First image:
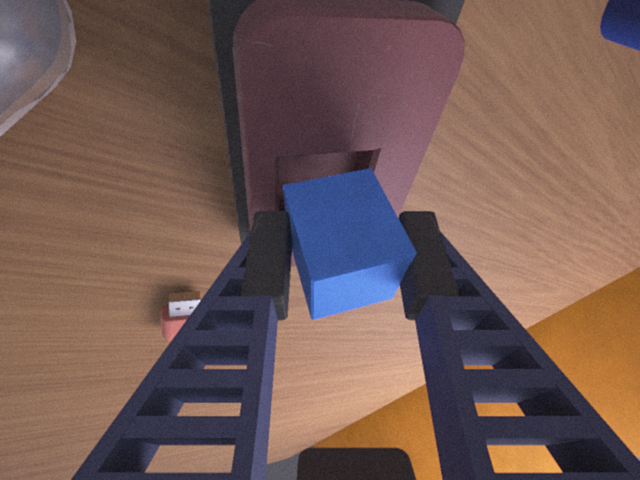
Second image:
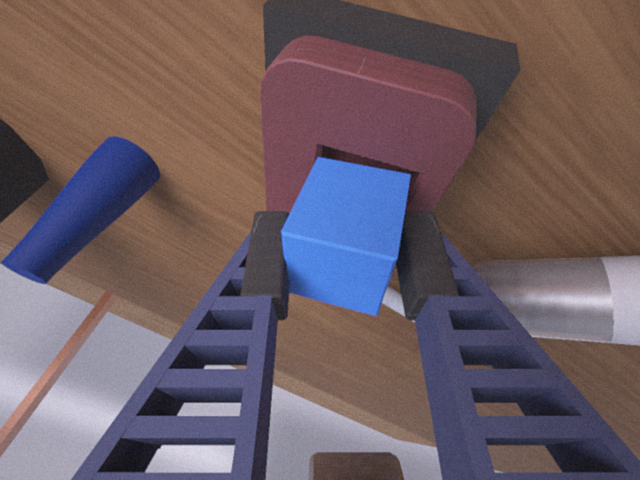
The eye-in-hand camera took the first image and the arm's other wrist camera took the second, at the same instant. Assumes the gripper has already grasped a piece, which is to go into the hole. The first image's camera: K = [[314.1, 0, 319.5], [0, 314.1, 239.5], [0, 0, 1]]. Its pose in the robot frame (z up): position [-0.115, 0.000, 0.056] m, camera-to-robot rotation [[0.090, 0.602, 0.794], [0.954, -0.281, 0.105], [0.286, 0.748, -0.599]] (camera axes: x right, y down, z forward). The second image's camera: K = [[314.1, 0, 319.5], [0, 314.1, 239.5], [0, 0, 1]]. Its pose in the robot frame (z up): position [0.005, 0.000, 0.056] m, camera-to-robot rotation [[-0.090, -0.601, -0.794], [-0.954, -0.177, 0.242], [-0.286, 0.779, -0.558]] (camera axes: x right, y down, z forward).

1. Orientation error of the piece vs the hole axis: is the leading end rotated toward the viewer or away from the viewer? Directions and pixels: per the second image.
away
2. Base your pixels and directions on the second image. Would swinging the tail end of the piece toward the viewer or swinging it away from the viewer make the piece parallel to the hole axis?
away
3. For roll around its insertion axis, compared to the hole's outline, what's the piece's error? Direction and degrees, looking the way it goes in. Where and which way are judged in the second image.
Counterclockwise 7°
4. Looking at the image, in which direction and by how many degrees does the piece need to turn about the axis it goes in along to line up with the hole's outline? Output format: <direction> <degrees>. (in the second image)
clockwise 7
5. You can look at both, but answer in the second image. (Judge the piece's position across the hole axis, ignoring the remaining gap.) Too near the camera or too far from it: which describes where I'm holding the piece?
Too near the camera.
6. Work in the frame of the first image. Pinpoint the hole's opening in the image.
(324, 194)
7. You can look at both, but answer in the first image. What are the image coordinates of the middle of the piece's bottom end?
(325, 205)
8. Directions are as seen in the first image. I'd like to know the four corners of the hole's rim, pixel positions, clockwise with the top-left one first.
(280, 160), (375, 152), (356, 219), (279, 231)
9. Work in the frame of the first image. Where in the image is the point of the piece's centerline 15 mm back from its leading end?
(343, 251)
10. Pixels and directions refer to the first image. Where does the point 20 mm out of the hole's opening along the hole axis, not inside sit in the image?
(349, 252)
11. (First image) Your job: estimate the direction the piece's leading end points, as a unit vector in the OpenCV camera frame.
[-0.28, -0.80, 0.53]
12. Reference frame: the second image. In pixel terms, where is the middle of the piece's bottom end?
(358, 199)
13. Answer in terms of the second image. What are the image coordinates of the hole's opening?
(358, 196)
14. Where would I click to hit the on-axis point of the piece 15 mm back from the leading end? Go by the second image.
(345, 241)
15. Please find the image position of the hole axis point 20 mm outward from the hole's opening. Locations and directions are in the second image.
(340, 256)
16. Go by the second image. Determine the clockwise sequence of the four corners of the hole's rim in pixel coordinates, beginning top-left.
(321, 148), (419, 176), (389, 234), (312, 211)
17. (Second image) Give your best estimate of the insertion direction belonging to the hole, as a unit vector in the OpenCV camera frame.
[0.29, -0.78, 0.56]
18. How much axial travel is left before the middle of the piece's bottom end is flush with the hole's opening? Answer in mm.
2 mm
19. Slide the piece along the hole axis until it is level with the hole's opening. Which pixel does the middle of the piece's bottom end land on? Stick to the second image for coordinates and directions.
(360, 192)
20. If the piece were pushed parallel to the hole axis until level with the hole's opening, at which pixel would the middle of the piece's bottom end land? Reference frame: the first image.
(323, 198)
